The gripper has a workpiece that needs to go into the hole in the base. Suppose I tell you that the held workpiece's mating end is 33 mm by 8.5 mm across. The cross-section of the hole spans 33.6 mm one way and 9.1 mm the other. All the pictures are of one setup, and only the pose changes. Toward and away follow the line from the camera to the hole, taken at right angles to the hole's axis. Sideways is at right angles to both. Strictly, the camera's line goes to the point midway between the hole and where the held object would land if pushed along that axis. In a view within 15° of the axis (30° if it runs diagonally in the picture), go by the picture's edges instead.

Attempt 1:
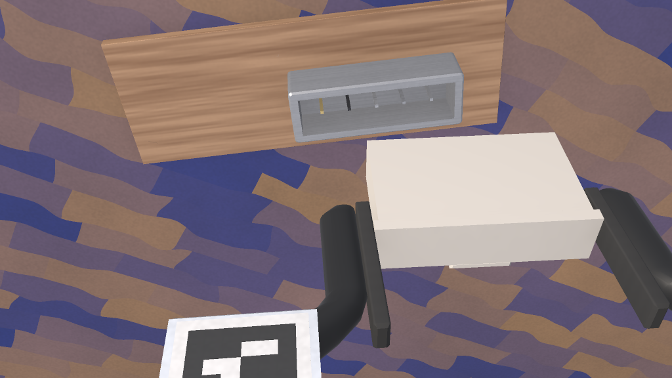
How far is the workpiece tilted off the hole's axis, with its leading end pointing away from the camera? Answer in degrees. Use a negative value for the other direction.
-3
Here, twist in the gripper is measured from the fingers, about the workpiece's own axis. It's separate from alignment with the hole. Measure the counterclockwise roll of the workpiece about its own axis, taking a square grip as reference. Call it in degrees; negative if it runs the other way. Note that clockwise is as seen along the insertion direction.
0
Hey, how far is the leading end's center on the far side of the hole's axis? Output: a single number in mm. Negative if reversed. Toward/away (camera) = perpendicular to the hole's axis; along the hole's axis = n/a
-2.4

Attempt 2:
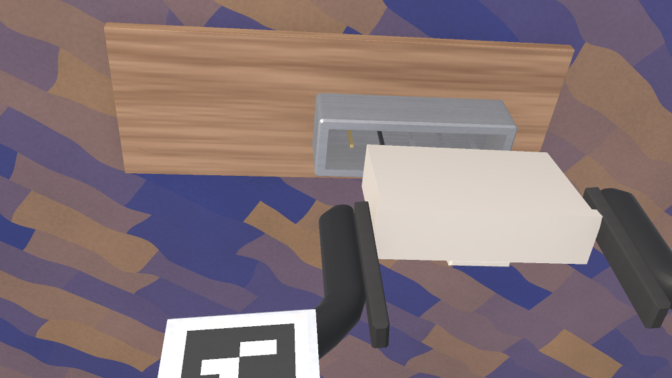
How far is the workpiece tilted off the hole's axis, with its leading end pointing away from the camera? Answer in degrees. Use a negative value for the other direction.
7
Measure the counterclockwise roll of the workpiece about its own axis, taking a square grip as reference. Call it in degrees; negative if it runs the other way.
-7

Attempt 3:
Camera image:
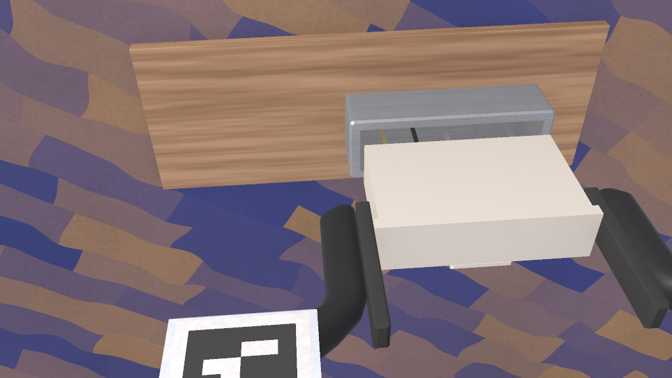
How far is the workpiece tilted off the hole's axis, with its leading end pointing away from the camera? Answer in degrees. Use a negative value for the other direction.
0
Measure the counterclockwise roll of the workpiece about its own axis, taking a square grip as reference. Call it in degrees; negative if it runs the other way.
0
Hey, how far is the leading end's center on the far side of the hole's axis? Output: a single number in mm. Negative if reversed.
0.0

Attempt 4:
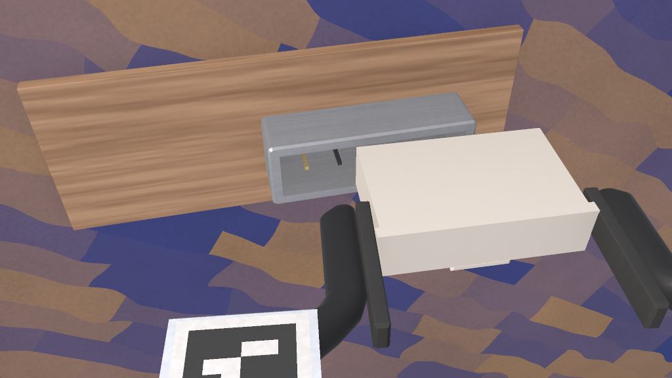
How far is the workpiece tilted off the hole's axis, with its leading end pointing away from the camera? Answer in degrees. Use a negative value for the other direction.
0
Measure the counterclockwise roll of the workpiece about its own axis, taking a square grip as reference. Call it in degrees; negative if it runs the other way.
0

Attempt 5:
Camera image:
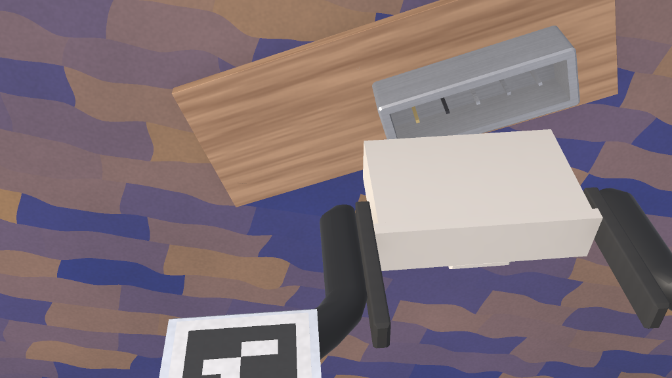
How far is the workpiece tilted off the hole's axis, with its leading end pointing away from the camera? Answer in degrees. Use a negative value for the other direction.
-5
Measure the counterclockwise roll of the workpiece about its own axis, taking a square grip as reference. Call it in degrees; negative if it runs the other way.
0

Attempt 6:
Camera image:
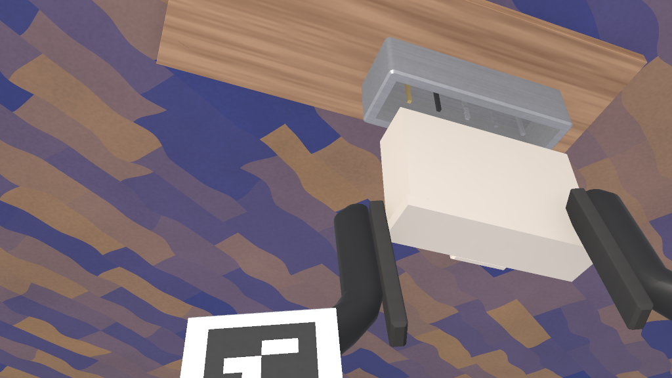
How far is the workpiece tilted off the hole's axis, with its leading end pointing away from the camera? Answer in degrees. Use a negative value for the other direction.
0
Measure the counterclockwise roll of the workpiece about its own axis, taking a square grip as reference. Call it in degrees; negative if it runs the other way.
-21
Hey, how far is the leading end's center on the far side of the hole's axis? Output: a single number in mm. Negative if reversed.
0.0

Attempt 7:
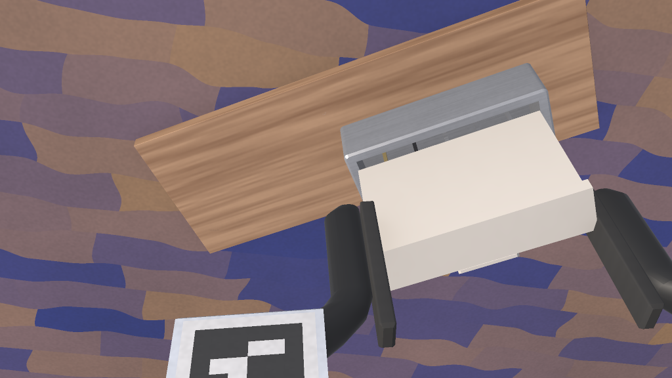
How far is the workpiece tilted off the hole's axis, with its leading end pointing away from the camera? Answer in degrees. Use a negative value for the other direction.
0
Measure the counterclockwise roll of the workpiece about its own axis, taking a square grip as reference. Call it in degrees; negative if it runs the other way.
19

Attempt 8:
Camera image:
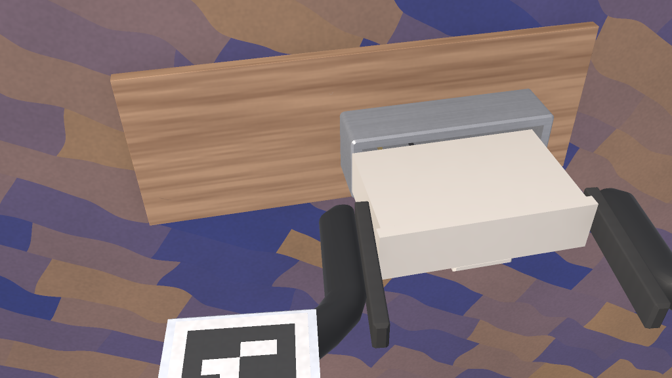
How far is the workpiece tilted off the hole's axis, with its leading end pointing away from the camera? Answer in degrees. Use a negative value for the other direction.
0
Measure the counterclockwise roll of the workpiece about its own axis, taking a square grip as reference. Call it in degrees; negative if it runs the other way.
0
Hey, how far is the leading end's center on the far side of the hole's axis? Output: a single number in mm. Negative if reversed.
-1.1
